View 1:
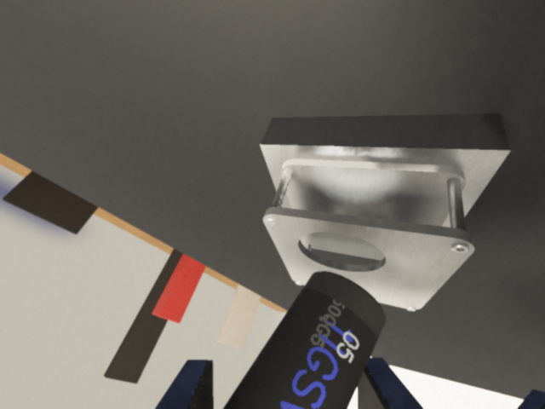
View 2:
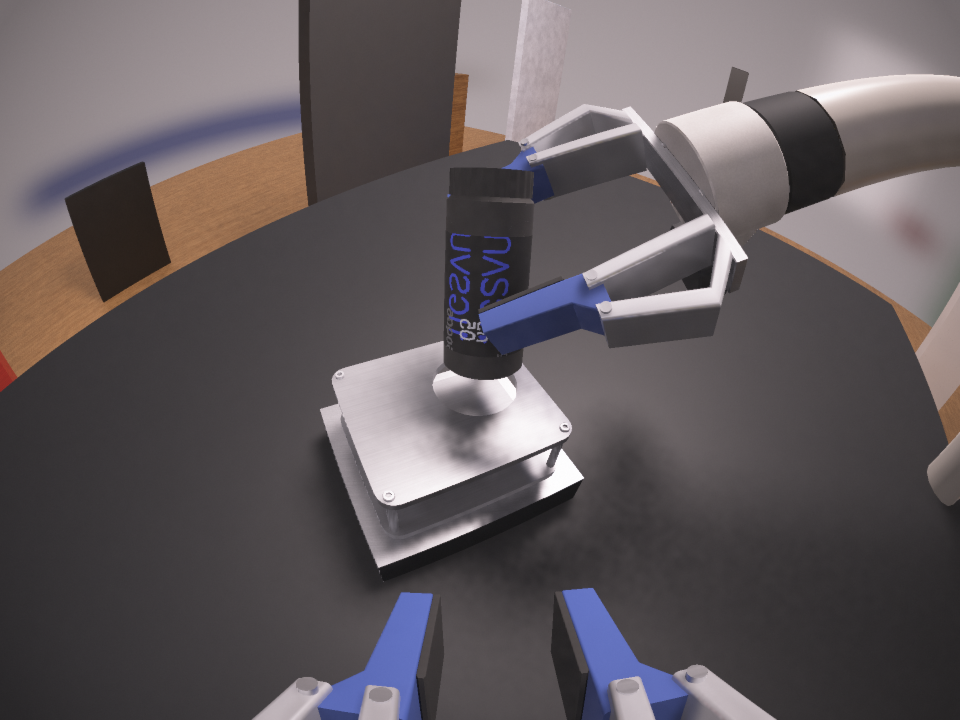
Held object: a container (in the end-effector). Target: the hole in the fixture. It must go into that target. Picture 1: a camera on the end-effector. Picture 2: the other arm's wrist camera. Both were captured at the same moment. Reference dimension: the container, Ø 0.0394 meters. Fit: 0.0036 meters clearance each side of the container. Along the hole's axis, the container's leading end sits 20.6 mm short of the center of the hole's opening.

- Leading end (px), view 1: [347, 295]
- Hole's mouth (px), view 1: [339, 254]
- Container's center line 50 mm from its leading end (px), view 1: [291, 395]
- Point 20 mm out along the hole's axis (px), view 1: [333, 289]
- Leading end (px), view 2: [482, 364]
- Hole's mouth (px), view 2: [475, 383]
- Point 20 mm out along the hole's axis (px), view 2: [478, 356]
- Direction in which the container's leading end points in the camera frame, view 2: [-0.04, 0.92, 0.40]
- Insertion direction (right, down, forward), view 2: [-0.09, 0.73, 0.68]
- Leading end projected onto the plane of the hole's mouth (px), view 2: [478, 392]
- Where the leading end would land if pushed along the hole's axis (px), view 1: [352, 257]
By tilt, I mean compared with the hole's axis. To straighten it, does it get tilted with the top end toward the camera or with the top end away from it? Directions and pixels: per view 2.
Top toward
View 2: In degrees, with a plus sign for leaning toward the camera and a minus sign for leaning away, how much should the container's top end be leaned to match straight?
+19.2°
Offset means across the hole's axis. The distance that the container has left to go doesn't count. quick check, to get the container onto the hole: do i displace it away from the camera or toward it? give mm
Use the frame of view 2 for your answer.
away from the camera, 6.6 mm
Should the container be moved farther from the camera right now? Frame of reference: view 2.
Yes
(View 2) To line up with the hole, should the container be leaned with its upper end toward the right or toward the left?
Its upper end should be leaned toward the right.
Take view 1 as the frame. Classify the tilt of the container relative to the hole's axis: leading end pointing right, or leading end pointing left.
Right
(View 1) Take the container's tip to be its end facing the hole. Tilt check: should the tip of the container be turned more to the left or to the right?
left
